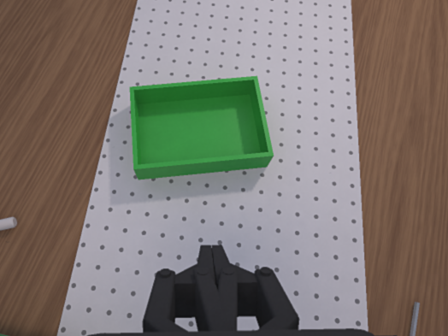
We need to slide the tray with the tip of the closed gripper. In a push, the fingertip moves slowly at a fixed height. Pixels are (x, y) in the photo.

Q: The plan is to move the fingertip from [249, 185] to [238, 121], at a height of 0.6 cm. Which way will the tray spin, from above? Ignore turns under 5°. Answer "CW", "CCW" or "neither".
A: CCW

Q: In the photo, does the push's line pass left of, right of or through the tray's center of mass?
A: Right of it

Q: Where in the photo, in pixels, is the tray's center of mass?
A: [198, 129]

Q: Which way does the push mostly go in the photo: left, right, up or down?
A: up
